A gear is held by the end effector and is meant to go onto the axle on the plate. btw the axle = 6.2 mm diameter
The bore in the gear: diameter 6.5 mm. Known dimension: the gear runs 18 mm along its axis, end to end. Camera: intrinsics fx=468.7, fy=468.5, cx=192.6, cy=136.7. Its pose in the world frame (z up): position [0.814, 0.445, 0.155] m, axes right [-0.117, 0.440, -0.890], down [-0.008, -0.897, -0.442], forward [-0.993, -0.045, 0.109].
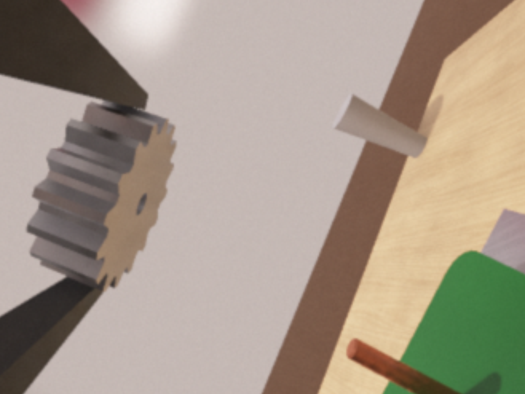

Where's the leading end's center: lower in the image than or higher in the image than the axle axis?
higher
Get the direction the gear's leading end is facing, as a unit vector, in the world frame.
[0.10, 0.14, -0.98]
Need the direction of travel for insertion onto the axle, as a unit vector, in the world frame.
[0.00, 0.00, -1.00]
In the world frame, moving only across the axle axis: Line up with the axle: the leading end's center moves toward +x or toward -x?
-x
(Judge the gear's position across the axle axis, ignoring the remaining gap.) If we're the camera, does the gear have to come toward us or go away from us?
away from us
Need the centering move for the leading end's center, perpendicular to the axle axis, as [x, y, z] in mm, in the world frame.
[-16.5, -12.6, 0.0]
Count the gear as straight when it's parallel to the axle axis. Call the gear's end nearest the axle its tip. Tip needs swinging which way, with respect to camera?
Away from the camera.
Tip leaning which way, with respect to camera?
Toward the camera.
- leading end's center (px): [141, 204]
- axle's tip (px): [350, 347]
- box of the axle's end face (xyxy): [346, 339, 354, 355]
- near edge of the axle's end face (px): [353, 349]
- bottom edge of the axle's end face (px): [347, 355]
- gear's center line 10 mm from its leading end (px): [108, 191]
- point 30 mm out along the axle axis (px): [255, 297]
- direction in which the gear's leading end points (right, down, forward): [0.93, 0.30, -0.21]
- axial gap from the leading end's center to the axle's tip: 70 mm
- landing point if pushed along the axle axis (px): [387, 332]
